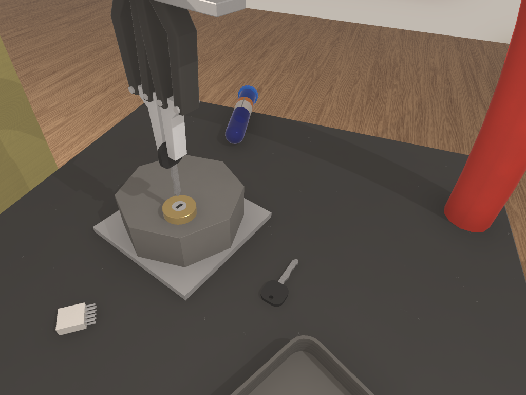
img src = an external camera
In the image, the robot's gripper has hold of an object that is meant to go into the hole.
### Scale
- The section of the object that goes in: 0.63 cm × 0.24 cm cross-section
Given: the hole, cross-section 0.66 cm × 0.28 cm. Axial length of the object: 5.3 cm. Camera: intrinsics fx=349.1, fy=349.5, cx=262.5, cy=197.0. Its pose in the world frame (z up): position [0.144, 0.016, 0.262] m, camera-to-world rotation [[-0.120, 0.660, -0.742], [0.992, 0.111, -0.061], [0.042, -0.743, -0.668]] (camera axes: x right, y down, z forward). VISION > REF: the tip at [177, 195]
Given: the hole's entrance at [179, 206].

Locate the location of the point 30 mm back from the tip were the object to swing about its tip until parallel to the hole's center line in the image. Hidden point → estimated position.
[172, 166]
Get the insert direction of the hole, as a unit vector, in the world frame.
[0.00, 0.00, -1.00]
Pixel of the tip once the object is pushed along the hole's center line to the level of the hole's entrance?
[179, 205]
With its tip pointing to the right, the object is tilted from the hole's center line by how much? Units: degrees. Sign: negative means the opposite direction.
-0.2
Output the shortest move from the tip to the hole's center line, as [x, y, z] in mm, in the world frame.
[0.1, 0.0, 0.0]
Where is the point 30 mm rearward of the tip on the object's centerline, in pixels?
[172, 166]
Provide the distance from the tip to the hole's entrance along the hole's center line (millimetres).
12.3 mm
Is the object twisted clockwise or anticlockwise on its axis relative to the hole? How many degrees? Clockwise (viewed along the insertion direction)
Hard to tell from this view: probably between 9.0° clockwise and 38.0° anticlockwise. A closer look or another angle would help.
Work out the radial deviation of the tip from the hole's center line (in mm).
0.1 mm
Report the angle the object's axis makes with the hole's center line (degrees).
0.2°
